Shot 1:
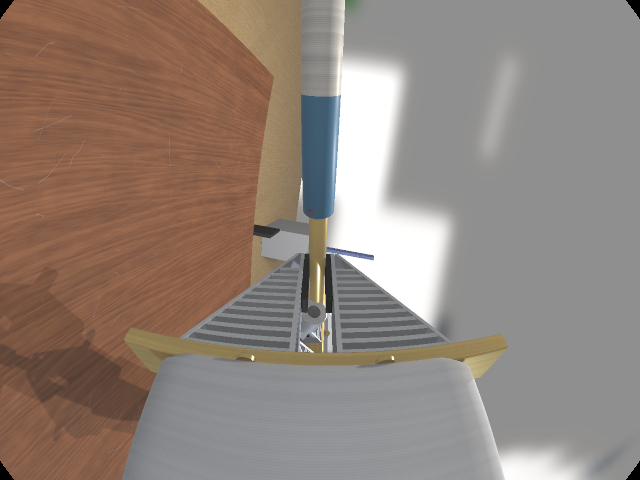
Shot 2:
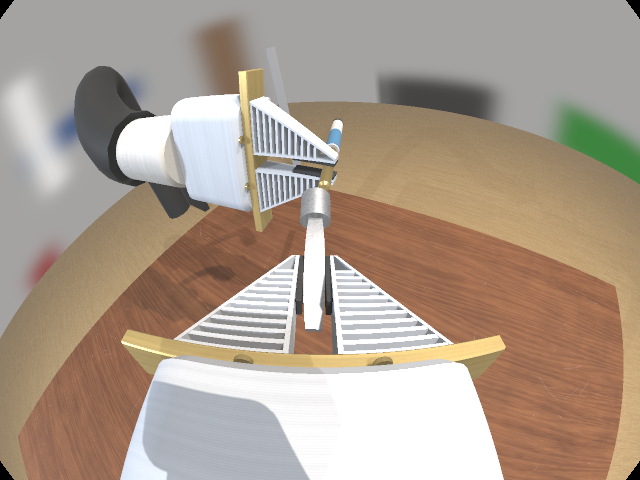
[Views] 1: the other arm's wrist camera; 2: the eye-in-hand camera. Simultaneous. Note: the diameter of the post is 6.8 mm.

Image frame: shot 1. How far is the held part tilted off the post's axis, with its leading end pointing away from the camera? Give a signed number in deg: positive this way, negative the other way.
-8

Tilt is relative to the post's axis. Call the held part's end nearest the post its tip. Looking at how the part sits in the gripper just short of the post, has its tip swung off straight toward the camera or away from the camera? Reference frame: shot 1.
Its tip has swung 8° toward the camera.

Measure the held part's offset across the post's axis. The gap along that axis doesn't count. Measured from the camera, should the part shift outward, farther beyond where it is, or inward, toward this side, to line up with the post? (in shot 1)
Outward

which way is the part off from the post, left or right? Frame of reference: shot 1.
left
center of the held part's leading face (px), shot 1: (313,311)
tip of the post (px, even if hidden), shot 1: (316,298)
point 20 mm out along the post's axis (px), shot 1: (316,317)
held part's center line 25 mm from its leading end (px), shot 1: (302,326)
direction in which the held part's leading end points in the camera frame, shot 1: [0.30, -0.61, -0.73]
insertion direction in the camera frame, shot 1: [0.02, -0.73, -0.68]
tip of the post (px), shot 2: (324,187)
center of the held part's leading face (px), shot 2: (315,196)
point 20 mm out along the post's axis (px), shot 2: (319,208)
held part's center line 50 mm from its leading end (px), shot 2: (314,290)
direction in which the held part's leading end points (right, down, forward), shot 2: [0.01, -0.86, 0.50]
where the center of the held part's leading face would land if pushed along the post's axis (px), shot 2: (317,189)
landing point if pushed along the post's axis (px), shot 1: (313,304)

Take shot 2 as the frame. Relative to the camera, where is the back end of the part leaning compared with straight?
Away from the camera

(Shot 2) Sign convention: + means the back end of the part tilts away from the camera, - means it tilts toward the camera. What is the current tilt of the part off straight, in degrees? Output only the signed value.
+15

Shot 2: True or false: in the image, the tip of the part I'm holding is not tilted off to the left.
False

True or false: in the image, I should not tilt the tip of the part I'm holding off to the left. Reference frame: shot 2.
True
